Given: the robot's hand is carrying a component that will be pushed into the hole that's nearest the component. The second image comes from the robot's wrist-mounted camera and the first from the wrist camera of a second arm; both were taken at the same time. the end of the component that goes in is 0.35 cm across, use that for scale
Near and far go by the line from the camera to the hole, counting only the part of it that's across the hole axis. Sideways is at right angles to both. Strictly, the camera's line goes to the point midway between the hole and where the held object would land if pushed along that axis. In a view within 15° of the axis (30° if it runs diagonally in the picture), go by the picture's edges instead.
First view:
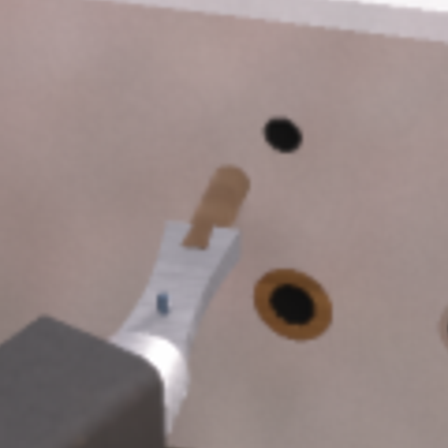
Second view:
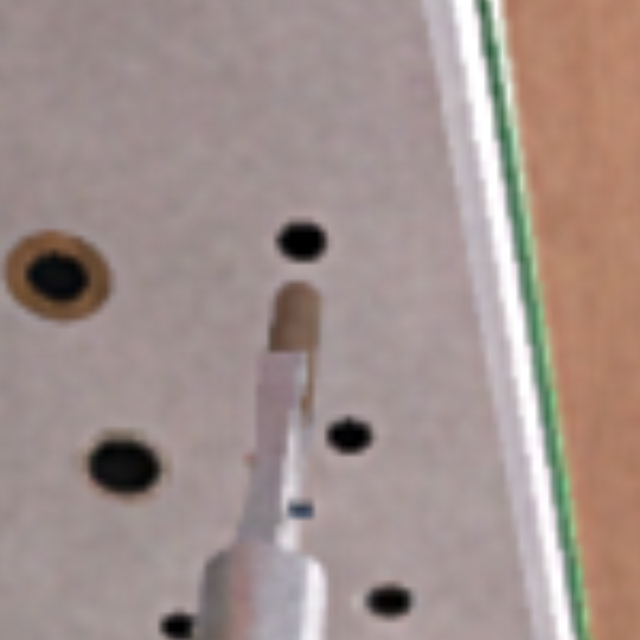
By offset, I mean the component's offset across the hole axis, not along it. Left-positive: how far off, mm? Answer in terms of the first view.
1 mm

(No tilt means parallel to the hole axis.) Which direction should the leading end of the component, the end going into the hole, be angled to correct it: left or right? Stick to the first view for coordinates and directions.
right

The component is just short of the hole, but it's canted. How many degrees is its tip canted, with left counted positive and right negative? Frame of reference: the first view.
+7°
